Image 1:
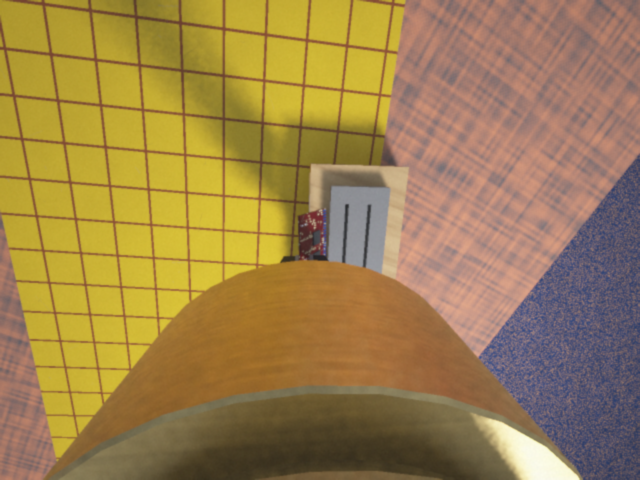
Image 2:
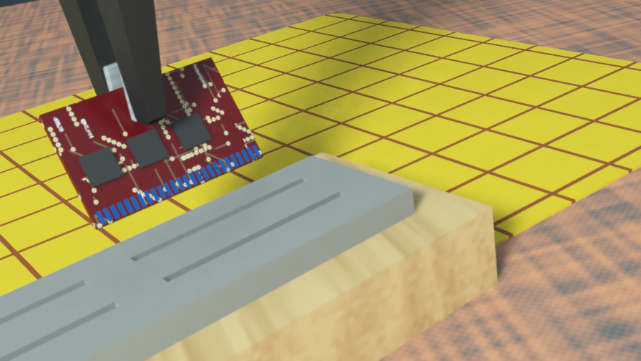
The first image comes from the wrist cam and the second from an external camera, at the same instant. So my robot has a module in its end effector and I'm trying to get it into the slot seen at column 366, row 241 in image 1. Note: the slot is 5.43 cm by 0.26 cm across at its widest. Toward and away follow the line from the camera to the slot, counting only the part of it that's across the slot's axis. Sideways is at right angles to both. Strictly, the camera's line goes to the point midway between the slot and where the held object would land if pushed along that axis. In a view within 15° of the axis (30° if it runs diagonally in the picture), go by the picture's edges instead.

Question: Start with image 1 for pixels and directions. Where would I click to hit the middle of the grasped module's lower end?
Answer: (325, 245)
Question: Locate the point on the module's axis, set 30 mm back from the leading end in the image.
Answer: (302, 258)
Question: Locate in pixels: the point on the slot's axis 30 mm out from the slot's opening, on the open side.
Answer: (377, 255)
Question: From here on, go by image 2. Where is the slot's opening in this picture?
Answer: (260, 233)
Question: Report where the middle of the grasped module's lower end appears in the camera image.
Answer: (185, 191)
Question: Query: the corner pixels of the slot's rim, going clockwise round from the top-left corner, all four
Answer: (162, 278), (339, 191), (346, 193), (167, 282)
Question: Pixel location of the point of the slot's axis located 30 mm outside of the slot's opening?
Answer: (237, 118)
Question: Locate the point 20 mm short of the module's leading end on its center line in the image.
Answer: (151, 125)
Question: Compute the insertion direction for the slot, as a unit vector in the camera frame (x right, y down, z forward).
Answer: [0.15, 0.90, 0.40]
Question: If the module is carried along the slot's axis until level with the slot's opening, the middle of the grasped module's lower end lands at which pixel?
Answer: (188, 205)
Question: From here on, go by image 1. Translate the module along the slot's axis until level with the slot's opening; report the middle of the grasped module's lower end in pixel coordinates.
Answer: (324, 243)
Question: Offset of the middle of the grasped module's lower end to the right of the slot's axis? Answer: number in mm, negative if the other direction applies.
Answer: -27.4
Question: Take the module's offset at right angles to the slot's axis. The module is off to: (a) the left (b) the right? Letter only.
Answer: a
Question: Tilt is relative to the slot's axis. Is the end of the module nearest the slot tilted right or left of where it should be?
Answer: right
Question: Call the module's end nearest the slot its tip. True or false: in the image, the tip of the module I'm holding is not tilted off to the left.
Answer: True
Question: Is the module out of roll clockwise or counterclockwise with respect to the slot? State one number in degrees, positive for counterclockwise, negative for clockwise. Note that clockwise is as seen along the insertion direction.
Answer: 3
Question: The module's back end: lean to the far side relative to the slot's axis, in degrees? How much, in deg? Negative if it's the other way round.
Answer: -18
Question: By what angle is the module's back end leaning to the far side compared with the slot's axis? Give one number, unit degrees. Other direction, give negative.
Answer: -18
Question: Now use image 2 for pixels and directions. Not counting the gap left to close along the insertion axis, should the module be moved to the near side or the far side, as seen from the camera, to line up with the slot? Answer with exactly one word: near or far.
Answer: near
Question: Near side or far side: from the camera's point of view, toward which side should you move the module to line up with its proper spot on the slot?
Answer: Near side
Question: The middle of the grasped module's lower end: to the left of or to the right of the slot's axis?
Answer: left
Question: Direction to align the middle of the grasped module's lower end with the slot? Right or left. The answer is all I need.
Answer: right
